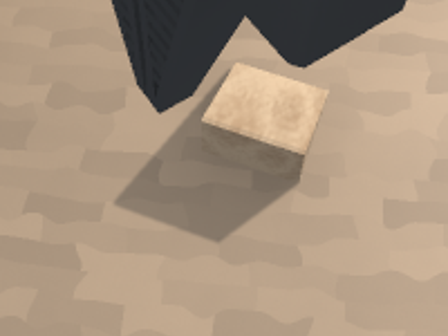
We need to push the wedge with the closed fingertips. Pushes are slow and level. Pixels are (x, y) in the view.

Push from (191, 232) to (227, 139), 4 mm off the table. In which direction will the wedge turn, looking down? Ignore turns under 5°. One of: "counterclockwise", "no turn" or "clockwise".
clockwise
